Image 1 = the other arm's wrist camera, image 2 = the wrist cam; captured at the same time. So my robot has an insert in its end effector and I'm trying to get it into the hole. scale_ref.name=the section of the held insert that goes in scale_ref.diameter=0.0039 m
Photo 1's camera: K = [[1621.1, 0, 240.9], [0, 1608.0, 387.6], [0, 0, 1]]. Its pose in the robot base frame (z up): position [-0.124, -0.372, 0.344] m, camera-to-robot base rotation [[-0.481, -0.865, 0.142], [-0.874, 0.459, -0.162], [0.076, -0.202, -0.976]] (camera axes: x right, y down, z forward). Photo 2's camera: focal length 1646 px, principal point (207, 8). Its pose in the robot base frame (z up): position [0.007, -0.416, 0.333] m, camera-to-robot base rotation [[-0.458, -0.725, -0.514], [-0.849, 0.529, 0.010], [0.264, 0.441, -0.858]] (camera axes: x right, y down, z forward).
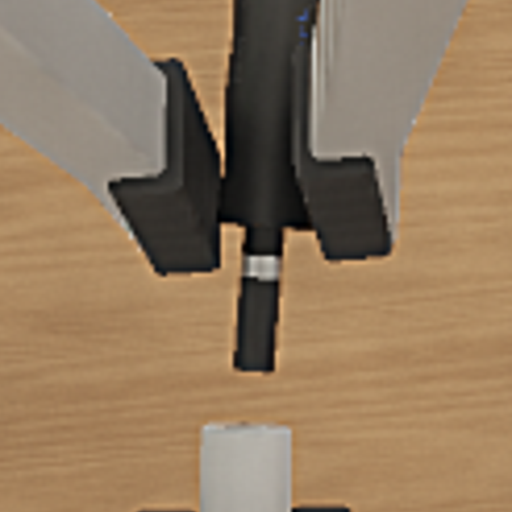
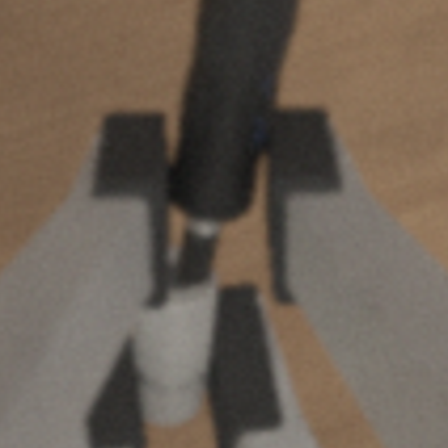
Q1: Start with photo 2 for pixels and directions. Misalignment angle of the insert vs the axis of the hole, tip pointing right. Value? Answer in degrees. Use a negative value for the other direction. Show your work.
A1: Tip at (193, 273)
30 mm back along its center line: (234, 73)
If it were straight, that would be at (214, 72)
The difference has a component of 19.7 px right
At about 10.76 px/mm, that's 19.7 / 10.76 = 1.8 mm
Its rear end leans asin(1.8 / 30) = 3° that way, so its tip points left
Answer: -3
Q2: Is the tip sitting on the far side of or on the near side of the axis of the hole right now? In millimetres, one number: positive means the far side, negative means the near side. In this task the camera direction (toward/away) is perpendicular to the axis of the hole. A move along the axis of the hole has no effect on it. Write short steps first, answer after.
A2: Photo 2: tip at (193, 273), hole at (177, 275)
Photo 1: tip at (253, 370), hole at (246, 426)
Let g be the gap along the axis, d the offset away from photo 2's camera, and s the offset to the right in photo 2
s ≈ 1.6 mm
In photo 2 it looks 0.4 mm out along the axis: 0.62 g + 0.78 d - 0.01 s = 0.4
In photo 1 it looks 5.2 mm out along the axis: 1.0 g + 0.09 d - 0.02 s = 5.2
Solving: g = 5.6 mm, d = -3.9 mm
Answer: -3.9
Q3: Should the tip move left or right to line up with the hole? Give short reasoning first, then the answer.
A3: Tip at (193, 273), hole at (177, 275)
Gap along the axis ≈ 5.7 mm
Pushed straight in, it lands at (189, 306)
Its miss has a component of 14.8 px right
Scale that way ≈ 9.23 px/mm
Offset = 14.8 / 9.23 = 1.6 mm
Answer: left
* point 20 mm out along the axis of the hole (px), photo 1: (249, 219)
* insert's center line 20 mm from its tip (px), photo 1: (269, 157)
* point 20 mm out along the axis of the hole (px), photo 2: (189, 152)
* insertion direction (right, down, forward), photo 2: [-0.07, 0.74, 0.67]
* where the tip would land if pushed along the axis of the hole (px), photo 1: (252, 430)
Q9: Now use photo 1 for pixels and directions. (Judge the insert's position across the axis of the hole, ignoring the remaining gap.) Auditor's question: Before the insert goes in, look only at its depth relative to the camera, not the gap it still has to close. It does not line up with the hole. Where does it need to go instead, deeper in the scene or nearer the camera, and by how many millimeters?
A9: Deeper in the scene, 4.3 mm
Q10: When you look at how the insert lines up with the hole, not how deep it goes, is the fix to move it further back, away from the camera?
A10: Yes
